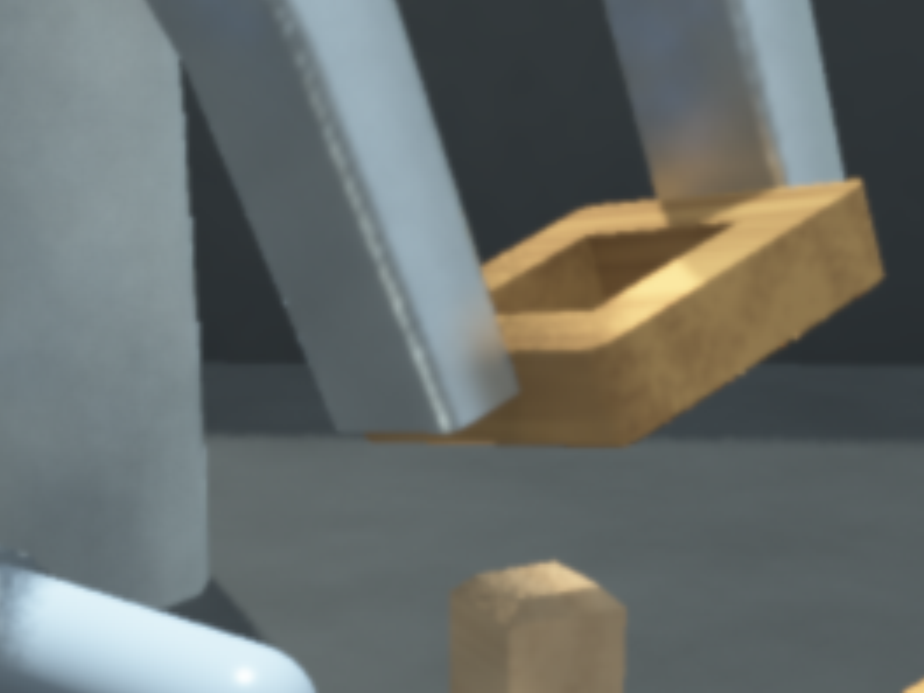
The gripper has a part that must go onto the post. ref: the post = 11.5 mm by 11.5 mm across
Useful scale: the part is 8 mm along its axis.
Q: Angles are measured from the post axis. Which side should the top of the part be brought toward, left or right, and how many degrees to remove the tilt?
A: Right, 17.5°
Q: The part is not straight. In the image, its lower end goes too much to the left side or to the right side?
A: right
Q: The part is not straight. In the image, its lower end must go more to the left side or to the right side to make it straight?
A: left
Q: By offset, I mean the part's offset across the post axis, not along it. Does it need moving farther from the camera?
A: Yes.
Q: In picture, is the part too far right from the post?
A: Yes
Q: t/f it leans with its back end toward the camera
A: true
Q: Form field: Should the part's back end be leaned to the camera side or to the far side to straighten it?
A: The back end should be leaned 4.7° to the far side.
